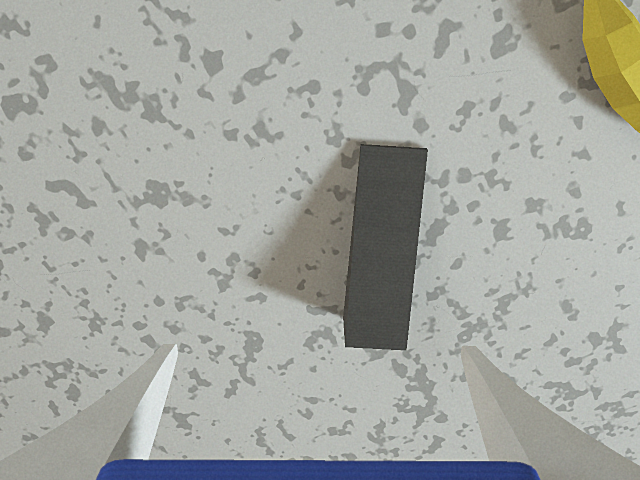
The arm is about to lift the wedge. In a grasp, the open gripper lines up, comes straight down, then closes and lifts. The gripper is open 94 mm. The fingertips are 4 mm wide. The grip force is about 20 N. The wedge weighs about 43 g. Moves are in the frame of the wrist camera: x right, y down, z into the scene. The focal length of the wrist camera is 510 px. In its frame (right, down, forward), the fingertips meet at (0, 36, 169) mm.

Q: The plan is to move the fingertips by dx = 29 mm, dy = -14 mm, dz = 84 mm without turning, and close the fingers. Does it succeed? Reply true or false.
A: false

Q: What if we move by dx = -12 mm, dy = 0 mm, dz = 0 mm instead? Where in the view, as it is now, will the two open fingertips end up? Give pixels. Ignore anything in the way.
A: (141, 348) and (425, 349)
